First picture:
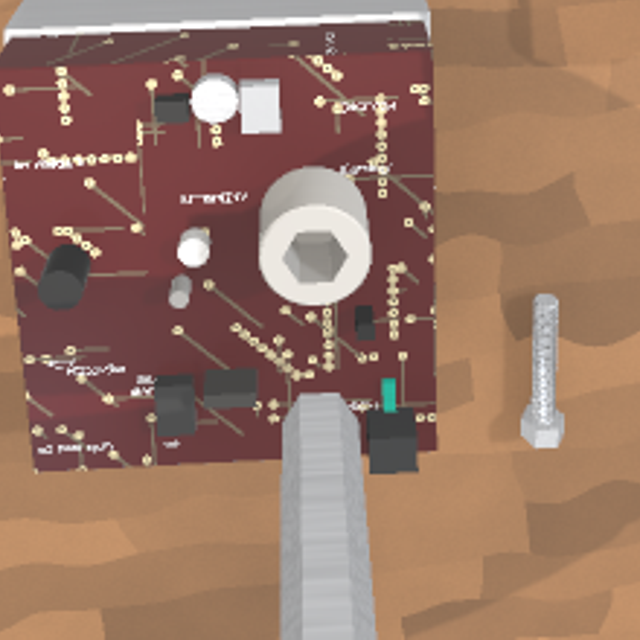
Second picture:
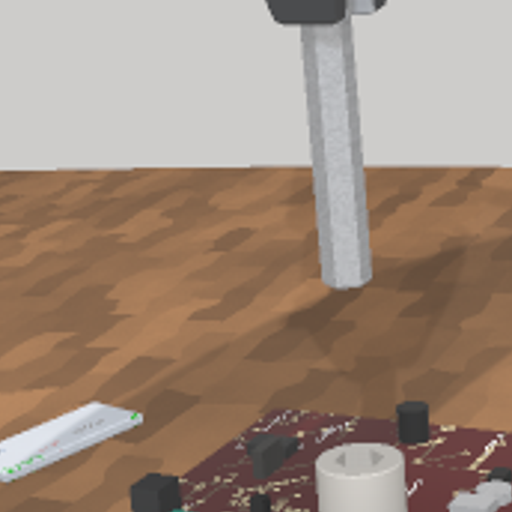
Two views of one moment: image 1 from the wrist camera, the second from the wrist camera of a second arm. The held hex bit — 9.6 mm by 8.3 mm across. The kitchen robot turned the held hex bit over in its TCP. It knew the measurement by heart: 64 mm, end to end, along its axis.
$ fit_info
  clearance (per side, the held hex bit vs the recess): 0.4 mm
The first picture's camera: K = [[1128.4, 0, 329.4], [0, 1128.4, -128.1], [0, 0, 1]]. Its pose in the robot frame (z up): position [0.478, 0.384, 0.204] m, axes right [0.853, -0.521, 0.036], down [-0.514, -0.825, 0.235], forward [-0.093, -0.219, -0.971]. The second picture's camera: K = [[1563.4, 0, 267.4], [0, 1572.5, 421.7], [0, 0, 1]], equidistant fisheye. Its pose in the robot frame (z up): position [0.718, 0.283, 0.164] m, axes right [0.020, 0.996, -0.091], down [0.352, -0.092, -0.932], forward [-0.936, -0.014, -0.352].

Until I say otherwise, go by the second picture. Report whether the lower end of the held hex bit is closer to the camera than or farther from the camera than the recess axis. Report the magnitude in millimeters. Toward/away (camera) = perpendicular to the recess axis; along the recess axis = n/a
0.1 mm farther
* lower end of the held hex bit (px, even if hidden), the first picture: x=319, y=418
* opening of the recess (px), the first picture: x=315, y=257
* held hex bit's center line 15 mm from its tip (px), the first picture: x=323, y=512
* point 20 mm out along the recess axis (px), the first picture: x=318, y=338
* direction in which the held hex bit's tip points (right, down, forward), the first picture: [-0.04, -0.24, 0.97]
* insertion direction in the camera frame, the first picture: [-0.04, -0.24, 0.97]
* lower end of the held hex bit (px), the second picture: x=347, y=283
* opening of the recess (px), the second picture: x=359, y=458
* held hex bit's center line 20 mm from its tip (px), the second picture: x=339, y=181
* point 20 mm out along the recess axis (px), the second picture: x=352, y=363
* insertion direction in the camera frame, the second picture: [0.09, 0.93, 0.35]
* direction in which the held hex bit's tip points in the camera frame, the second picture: [0.09, 0.93, 0.35]
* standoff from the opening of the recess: 36.3 mm
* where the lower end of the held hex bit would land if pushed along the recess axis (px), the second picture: x=360, y=458
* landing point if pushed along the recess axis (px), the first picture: x=313, y=256
